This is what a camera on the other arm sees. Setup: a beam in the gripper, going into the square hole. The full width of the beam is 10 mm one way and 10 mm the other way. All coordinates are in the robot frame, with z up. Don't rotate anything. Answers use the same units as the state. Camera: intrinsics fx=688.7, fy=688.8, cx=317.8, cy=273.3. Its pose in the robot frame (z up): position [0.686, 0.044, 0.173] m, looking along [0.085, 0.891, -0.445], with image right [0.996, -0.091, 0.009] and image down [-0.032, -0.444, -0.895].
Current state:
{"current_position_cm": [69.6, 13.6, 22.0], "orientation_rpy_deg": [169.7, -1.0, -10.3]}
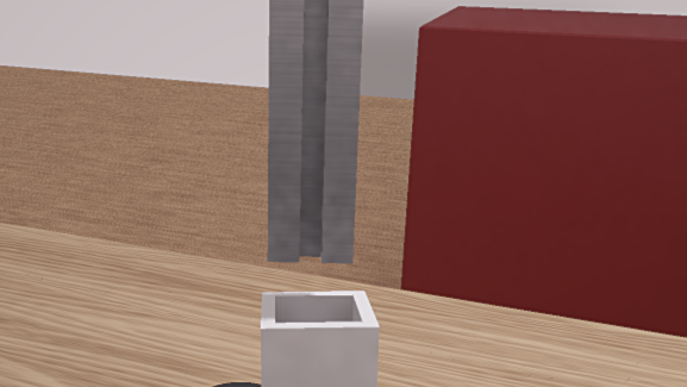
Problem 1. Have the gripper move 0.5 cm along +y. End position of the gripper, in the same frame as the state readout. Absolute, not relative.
[69.6, 14.1, 22.0]
